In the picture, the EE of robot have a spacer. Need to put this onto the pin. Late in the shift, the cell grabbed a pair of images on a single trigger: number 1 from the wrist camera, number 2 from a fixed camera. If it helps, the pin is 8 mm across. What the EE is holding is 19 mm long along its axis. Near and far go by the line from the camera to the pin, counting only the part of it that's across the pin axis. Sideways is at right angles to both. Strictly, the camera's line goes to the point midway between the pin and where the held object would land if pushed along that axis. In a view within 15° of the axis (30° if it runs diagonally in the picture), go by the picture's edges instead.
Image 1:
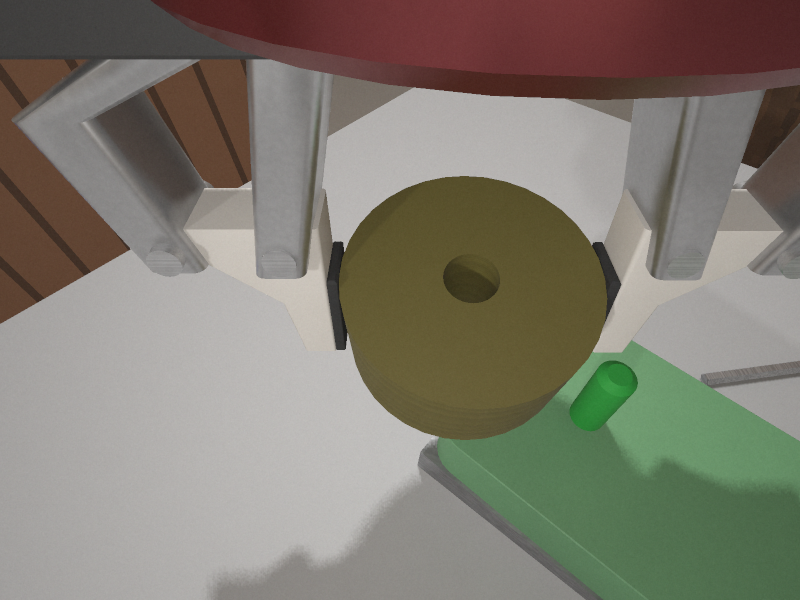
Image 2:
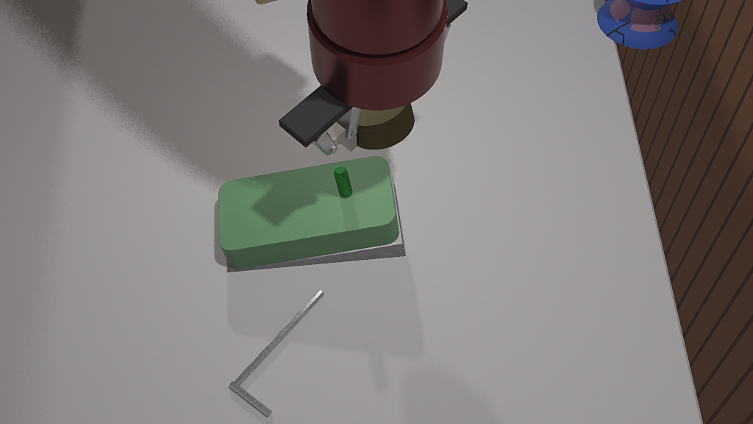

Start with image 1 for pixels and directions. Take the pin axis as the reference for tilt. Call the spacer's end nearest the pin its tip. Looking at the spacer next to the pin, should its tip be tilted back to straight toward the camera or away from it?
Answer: Its tip should be tilted back toward the camera.
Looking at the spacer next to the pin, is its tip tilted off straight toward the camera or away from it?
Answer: Its tip is tilted off away from the camera.
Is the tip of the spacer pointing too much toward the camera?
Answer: No
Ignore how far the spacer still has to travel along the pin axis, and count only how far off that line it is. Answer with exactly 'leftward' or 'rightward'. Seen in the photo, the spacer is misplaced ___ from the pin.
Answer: leftward
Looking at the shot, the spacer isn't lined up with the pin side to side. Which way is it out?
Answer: Left
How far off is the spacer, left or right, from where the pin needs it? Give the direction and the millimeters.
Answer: 29.9 mm left
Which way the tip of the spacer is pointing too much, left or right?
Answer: It points too much to the left.
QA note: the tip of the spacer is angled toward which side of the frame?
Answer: Left
